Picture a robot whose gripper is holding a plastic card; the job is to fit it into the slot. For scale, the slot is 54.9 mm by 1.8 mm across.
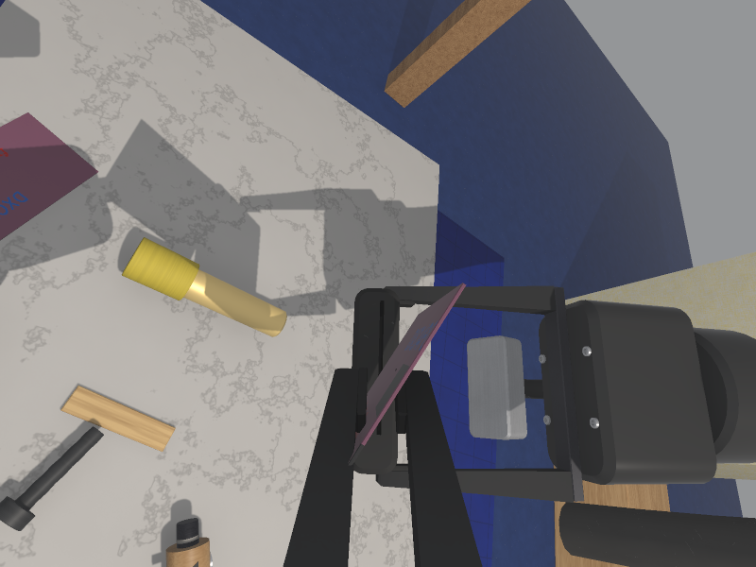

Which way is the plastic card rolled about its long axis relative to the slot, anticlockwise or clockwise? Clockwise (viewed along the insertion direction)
clockwise
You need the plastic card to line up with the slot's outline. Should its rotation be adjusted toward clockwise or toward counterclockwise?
It should be adjusted toward counterclockwise.
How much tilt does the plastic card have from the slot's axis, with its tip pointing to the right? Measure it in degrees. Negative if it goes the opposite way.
0
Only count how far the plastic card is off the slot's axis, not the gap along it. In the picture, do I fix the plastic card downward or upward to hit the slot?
Fix it upward in the picture.
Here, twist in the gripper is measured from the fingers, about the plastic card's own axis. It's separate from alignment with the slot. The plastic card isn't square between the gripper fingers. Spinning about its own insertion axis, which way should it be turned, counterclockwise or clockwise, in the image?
counterclockwise
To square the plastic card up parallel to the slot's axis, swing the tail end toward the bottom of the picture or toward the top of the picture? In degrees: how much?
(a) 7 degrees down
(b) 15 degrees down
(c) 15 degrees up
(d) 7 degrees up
d
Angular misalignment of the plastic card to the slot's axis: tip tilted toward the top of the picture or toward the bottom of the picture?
up
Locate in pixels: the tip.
(383, 370)
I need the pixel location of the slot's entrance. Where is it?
(380, 364)
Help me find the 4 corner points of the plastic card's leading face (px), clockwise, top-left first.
(416, 317), (418, 318), (348, 426), (347, 424)
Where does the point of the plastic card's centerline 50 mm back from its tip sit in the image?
(388, 378)
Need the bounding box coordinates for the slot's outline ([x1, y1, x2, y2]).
[376, 301, 384, 433]
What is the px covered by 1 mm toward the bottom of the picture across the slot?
2.4
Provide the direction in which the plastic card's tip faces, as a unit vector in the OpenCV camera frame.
[-0.02, 0.15, 0.99]
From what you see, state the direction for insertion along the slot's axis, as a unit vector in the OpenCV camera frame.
[-0.02, 0.28, 0.96]
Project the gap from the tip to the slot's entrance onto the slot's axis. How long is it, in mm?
Hard to tell when looking along the axis: roughly 0 to 18 mm. A side view would help.
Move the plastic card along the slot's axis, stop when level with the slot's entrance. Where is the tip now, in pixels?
(383, 371)
